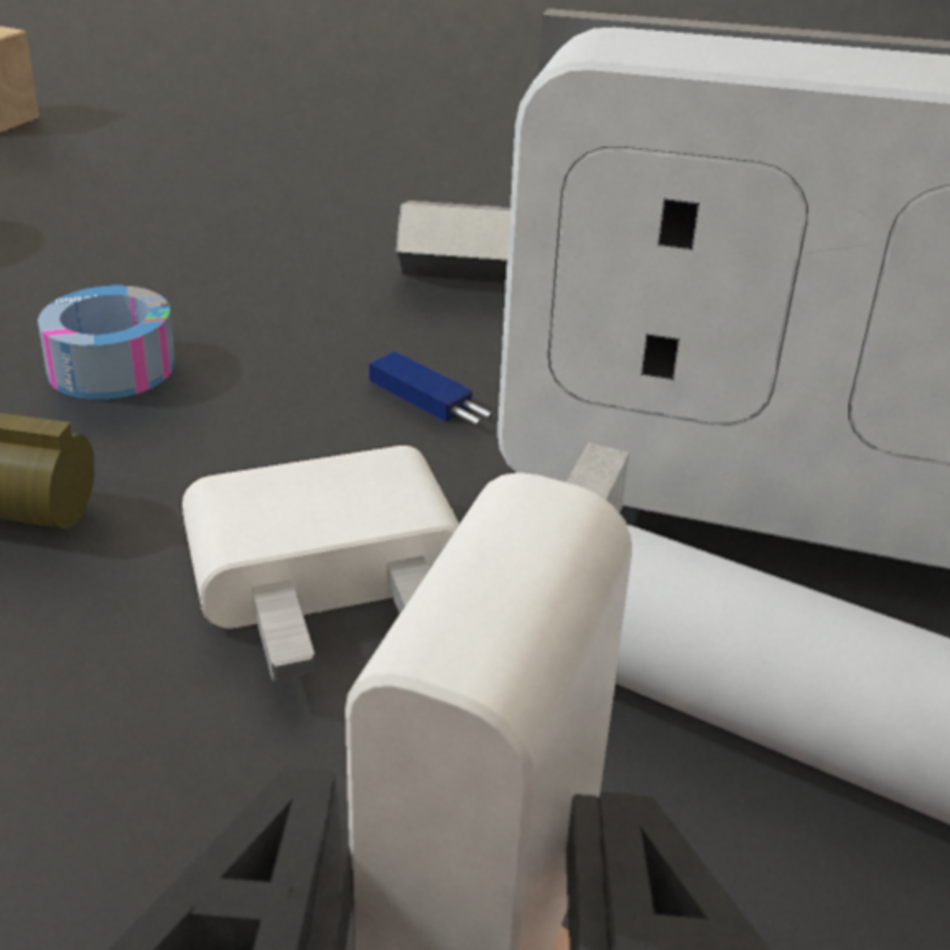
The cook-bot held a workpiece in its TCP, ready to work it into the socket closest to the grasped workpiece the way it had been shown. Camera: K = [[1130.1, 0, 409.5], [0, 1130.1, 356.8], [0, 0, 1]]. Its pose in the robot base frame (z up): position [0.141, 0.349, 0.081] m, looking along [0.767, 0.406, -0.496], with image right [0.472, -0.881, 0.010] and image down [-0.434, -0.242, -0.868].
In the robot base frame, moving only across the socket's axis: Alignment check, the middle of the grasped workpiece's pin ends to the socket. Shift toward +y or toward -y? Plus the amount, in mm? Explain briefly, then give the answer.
Move to the right ≈ 0.0 mm, along [0.18, -0.98, -0.11]
Move away from the viewer ≈ 0.0 mm, along [-0.02, 0.11, -0.99]
y: 0.0 × -0.98 + 0.0 × 0.11 = 0.0 mm
=> 0.0 mm

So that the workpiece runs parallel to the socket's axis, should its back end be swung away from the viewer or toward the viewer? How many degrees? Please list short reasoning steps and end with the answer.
If it were straight, the workpiece would be seen about 39° from end-on
It's seen about 41° from end-on
Its back end leans 41 - 39 = 2° away from the viewer, so its tip points toward the viewer
=> 2 deg toward

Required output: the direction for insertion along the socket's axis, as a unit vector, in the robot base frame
[0.98, 0.18, 0.00]

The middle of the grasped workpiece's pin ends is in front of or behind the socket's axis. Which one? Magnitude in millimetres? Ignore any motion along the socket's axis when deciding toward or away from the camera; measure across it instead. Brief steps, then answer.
Tip at (596, 559), socket at (668, 292)
Gap along the axis ≈ 64.1 mm
Pushed straight in, it lands at (668, 293)
Its miss has a component of 0.3 px away from the viewer
Scale that way ≈ 6.08 px/mm
Offset = 0.3 / 6.08 = 0.0 mm
=> 0.0 mm

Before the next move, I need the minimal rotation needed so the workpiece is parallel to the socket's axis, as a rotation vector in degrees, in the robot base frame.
[0, 0, 7]

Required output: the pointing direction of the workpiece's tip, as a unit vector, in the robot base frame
[1.00, 0.07, 0.01]

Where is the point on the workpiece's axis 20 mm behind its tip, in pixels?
(532, 694)

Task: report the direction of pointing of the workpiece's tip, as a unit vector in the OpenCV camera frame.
[0.41, -0.45, 0.79]

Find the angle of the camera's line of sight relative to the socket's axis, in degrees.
26
